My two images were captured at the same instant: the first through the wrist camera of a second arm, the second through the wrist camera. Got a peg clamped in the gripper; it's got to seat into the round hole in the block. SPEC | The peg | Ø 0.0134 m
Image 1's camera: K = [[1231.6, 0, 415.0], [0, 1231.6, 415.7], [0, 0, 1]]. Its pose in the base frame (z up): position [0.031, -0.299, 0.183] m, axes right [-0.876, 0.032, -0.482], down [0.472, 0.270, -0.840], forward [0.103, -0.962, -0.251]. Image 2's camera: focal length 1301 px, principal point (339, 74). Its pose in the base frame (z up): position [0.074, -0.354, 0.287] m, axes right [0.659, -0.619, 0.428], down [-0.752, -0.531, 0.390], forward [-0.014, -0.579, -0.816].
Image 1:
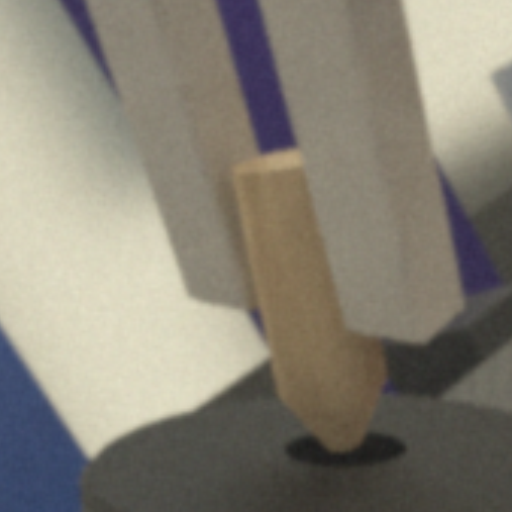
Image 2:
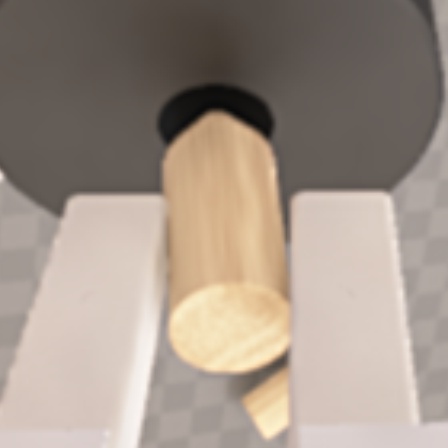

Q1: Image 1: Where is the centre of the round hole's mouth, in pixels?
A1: (345, 448)
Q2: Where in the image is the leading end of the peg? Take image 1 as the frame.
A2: (344, 444)
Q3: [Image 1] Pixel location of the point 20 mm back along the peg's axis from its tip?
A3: (314, 289)
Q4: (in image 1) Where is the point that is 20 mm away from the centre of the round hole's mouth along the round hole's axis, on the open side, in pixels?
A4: (343, 288)
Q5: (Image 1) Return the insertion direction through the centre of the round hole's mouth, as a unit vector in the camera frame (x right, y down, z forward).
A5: [0.00, 0.96, 0.27]
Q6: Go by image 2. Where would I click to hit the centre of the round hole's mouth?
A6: (216, 125)
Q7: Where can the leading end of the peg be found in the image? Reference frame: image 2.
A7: (215, 126)
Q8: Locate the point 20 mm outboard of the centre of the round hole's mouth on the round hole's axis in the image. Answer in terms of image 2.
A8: (214, 248)
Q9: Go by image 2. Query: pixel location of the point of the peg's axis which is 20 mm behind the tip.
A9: (224, 230)
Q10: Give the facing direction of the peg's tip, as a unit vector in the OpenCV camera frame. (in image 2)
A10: [-0.13, -0.57, 0.81]
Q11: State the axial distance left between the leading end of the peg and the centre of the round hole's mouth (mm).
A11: 0.5
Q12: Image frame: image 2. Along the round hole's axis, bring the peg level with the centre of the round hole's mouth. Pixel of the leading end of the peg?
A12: (216, 123)
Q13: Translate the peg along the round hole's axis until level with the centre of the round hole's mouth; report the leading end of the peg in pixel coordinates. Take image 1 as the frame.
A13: (344, 448)
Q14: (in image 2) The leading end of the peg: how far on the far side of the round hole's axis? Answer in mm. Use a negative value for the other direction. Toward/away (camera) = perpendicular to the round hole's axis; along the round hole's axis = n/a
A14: -0.3
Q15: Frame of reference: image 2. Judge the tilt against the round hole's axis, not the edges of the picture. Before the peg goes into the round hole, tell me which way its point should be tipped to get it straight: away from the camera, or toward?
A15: Toward
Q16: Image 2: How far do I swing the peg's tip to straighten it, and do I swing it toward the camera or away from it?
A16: 10°, toward the camera
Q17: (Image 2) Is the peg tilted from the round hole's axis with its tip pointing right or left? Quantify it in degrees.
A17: 3 deg left
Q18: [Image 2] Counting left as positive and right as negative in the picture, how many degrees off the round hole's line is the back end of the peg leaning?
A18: -3°
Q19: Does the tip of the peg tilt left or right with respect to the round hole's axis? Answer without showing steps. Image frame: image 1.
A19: right
